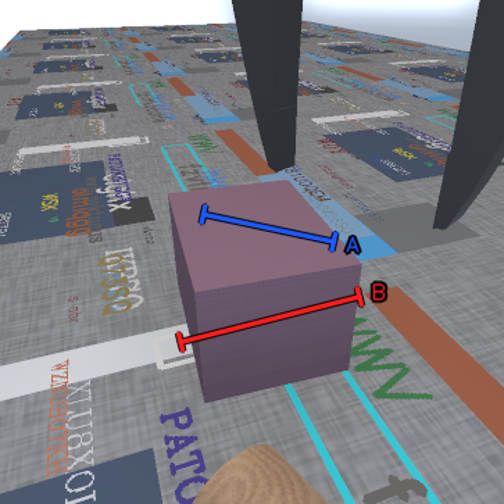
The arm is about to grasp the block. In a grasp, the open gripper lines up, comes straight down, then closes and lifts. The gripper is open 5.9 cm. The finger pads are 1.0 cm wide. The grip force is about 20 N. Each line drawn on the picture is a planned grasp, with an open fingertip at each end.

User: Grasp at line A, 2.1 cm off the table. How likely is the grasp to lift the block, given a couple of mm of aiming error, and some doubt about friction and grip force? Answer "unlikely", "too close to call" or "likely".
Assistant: unlikely
